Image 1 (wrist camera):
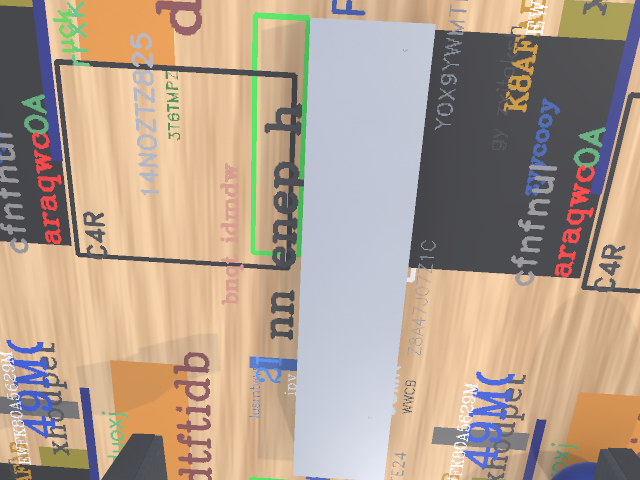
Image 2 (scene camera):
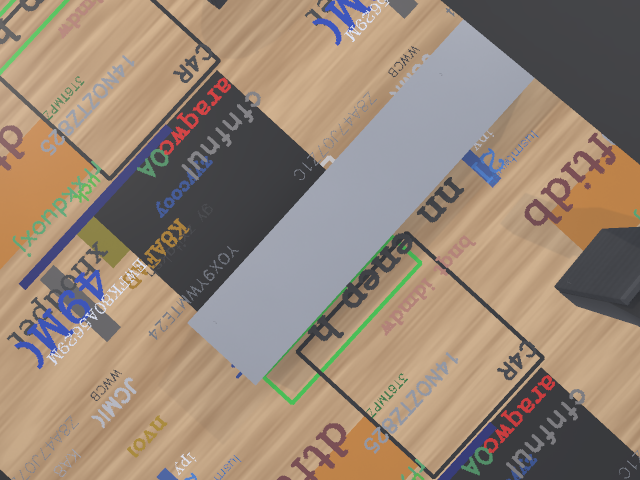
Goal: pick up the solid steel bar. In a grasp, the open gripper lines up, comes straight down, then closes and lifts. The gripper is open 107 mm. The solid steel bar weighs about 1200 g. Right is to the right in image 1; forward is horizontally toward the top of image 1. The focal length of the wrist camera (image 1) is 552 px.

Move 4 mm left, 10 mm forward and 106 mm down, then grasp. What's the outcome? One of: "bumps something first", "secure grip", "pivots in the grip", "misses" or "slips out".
secure grip
